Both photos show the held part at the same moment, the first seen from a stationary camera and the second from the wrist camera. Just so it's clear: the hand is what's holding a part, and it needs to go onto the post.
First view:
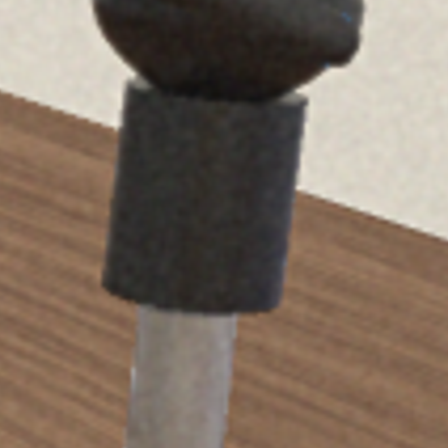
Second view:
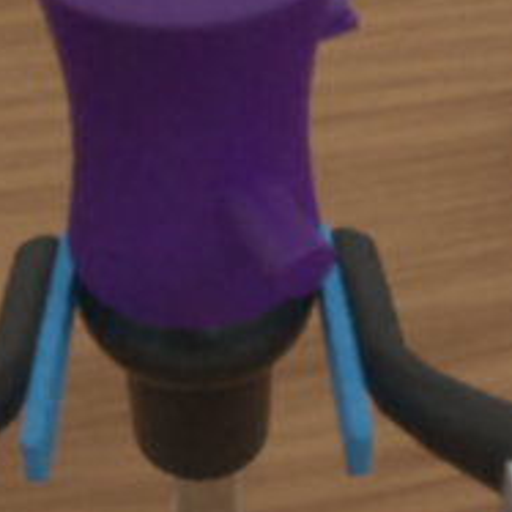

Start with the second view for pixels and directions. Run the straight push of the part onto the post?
Yes. It's lined up and straight, so guide it straight on.

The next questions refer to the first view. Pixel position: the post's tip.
(188, 308)

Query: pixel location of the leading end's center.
(190, 296)

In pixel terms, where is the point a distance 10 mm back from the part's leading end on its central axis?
(205, 172)

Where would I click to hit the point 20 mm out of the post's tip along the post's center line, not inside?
(215, 56)

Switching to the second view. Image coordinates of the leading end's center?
(201, 423)

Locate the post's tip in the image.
(201, 427)

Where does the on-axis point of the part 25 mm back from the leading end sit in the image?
(195, 267)

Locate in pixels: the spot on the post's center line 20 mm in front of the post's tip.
(193, 312)

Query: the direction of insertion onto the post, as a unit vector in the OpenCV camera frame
[0.03, 0.73, 0.69]

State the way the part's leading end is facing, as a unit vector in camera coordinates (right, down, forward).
[0.02, 0.74, 0.68]

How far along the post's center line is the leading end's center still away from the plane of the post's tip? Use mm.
0.9 mm

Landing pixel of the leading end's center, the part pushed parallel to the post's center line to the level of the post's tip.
(201, 427)

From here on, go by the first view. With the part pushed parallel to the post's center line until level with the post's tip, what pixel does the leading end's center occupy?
(188, 307)
